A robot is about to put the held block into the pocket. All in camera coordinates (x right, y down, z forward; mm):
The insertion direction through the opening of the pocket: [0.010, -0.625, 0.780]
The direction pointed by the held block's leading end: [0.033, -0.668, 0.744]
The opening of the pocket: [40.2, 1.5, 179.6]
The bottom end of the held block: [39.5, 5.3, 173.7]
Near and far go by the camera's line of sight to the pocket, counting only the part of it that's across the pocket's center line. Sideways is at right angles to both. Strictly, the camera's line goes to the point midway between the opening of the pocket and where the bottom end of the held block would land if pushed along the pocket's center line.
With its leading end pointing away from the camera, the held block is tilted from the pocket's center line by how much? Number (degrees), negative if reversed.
-3
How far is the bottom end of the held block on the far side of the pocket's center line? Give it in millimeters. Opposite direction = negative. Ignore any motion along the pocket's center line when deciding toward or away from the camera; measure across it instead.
-0.9
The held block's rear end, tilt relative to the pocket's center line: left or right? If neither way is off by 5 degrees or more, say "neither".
neither
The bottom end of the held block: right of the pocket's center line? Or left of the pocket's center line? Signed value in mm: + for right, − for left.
-0.4
